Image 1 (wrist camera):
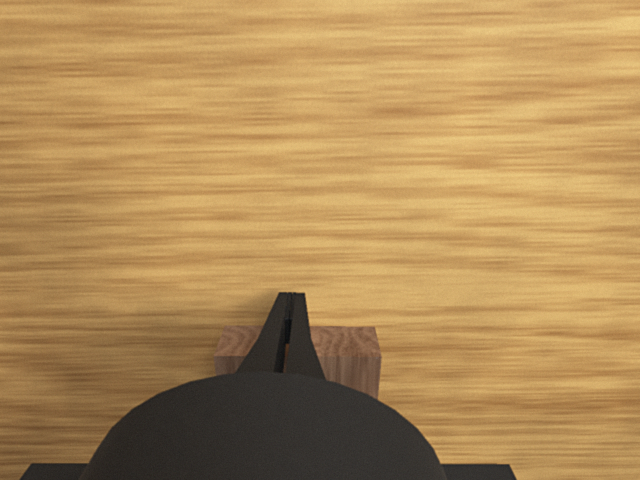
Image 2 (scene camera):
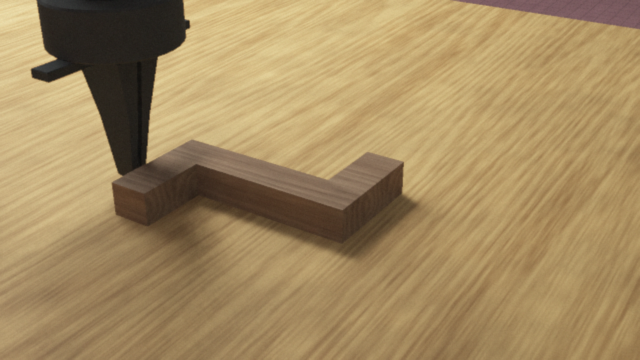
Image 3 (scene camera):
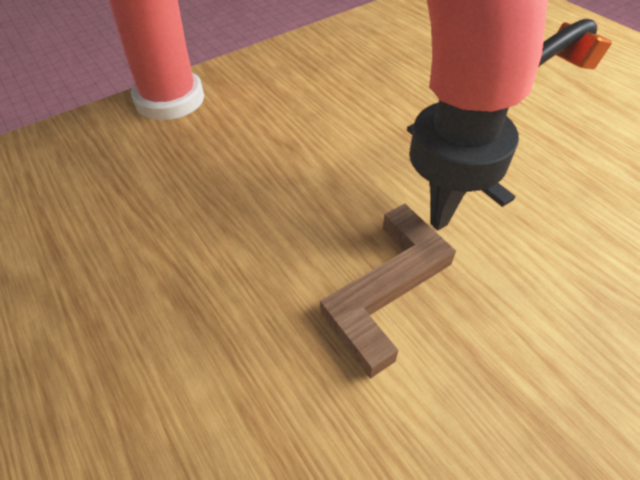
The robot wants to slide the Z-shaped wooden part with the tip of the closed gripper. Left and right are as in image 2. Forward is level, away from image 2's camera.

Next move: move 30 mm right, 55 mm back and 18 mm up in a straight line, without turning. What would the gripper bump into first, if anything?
The Z-shaped wooden part
